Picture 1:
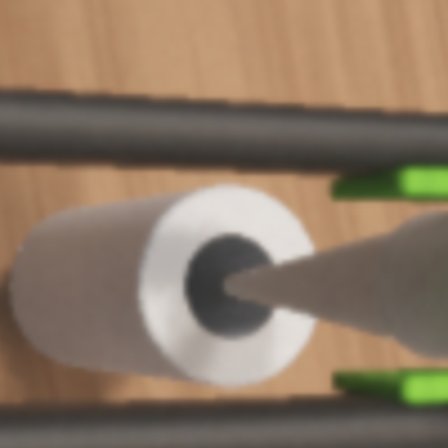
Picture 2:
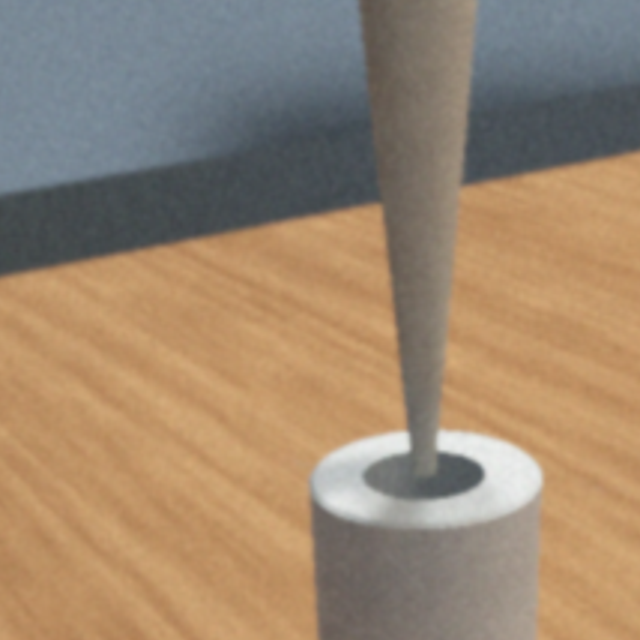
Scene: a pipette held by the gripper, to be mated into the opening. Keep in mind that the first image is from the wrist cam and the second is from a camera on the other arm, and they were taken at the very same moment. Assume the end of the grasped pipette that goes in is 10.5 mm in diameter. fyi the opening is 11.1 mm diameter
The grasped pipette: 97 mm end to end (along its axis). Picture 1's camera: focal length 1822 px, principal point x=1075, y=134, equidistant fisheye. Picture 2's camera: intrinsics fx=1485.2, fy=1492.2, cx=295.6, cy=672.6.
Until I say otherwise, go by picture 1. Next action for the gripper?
It's lined up and straight, so push it straight in.
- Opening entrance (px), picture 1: x=232, y=286
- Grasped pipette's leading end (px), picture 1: x=233, y=285
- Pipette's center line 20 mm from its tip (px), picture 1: x=306, y=285
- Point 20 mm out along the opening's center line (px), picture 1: x=305, y=285
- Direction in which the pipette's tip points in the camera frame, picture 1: [-0.73, 0.07, 0.68]
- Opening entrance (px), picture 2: x=424, y=474
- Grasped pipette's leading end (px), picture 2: x=423, y=472
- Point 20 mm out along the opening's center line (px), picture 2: x=420, y=250
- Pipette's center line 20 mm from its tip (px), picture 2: x=420, y=248
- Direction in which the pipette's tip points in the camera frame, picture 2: [0.06, 0.85, 0.52]
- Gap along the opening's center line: 0.2 mm
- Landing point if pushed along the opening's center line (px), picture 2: x=423, y=473
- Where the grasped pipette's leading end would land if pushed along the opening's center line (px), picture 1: x=232, y=285
